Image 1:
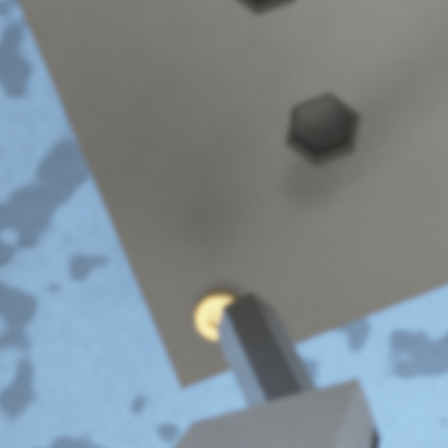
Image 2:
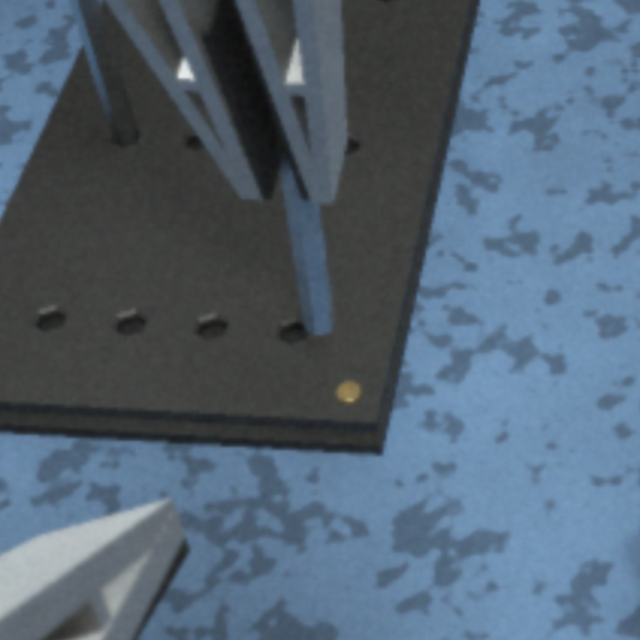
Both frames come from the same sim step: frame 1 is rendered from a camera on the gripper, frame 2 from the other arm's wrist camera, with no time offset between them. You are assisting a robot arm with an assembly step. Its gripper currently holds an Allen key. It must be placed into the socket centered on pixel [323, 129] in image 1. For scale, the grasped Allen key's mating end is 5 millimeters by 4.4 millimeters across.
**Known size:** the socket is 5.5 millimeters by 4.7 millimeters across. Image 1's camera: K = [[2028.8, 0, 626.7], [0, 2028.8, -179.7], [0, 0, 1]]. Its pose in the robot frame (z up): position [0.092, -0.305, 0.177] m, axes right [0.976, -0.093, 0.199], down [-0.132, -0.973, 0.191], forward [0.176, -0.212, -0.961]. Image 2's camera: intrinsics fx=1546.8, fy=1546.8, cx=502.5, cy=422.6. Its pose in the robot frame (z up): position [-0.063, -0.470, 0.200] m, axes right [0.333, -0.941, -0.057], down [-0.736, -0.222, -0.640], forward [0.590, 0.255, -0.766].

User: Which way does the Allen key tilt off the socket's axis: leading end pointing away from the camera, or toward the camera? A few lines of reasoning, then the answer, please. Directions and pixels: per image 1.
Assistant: If it were straight, the Allen key would be seen about 25° from end-on
It's seen about 23° from end-on
Its back end leans 25 - 23 = 2° toward the camera, so its leading end points away from the camera
=> Away
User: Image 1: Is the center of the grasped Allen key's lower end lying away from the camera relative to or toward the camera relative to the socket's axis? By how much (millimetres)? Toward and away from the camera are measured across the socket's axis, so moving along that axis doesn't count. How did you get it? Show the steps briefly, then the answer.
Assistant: Image 1: leading end at [245, 320], socket at [323, 129]
Image 2: leading end at [320, 327], socket at [293, 330]
Let g be the gap along the axis, d the offset away from image 1's camera, and s the offset to the right in image 1
s ≈ -7.9 mm
In image 1 it looks 13.9 mm out along the axis: 0.34 g + 0.94 d + 0.06 s = 13.9
In image 2 it looks -0.5 mm out along the axis: 0.7 g - 0.42 d + 0.58 s = -0.5
Solving: g = 12.3 mm, d = 10.8 mm
=> Away, 10.8 mm
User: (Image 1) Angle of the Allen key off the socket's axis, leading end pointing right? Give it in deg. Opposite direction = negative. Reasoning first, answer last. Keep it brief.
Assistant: Leading end at [245, 320]
10 mm back along its center line: [268, 367]
If it were straight, that would be at [247, 376]
The difference has a component of 21.0 px right
At about 13.44 px/mm, that's 21.0 / 13.44 = 1.6 mm
Its back end leans asin(1.6 / 10) = 9° that way, so its leading end points left
=> -9
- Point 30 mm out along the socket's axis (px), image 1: [346, 270]
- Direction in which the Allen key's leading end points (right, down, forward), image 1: [-0.35, -0.13, 0.93]
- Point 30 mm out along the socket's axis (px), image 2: [263, 199]
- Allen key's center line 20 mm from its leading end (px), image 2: [304, 223]
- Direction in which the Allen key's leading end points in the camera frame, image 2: [0.04, 0.76, 0.65]
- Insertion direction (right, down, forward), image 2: [0.06, 0.64, 0.77]
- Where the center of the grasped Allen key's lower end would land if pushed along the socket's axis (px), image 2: [331, 378]
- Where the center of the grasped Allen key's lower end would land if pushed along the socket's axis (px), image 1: [242, 259]
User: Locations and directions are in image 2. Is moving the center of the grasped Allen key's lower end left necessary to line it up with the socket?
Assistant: Yes
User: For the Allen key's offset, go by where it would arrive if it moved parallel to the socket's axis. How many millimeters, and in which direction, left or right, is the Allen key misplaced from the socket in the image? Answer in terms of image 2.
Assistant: 4.3 mm, right
